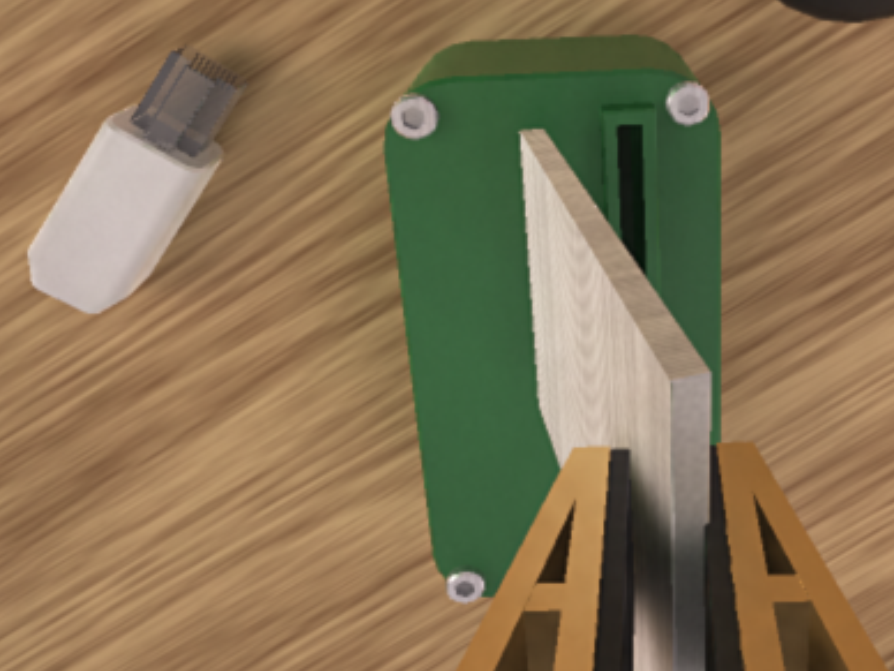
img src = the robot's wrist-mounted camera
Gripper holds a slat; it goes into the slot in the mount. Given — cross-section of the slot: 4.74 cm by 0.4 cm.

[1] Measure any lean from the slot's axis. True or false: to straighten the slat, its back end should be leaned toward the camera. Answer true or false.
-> true
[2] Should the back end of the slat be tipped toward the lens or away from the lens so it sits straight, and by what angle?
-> Toward the lens, 2°
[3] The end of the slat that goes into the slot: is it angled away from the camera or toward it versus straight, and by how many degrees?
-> Toward the camera, 2°
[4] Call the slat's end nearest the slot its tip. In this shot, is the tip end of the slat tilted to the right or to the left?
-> It's tilted to the left.
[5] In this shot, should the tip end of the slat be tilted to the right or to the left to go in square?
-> It should be tilted to the right.
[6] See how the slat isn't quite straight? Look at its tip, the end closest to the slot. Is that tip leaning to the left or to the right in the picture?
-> Left
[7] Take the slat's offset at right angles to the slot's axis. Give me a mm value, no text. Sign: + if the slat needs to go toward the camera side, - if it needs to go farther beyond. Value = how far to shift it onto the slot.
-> -1.8
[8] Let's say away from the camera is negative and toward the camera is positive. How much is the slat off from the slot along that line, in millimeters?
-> +1.8 mm
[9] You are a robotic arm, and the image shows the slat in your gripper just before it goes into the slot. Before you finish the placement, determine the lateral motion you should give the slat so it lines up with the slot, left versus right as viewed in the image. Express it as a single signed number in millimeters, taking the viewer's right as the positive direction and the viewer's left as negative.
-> +14.7 mm
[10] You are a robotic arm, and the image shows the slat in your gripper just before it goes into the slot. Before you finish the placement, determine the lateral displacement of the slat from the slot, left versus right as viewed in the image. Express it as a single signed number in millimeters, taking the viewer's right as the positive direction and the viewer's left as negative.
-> -14.7 mm
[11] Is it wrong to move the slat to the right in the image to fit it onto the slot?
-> No
